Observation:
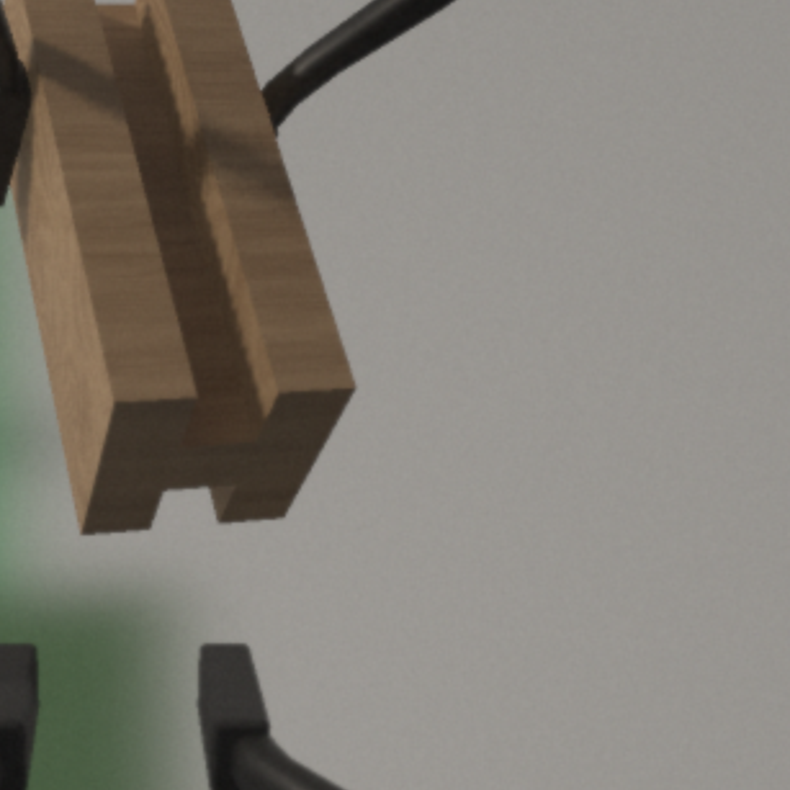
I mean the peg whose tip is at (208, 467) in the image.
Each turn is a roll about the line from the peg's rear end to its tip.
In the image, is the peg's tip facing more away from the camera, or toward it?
toward
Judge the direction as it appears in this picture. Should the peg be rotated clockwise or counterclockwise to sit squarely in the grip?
clockwise
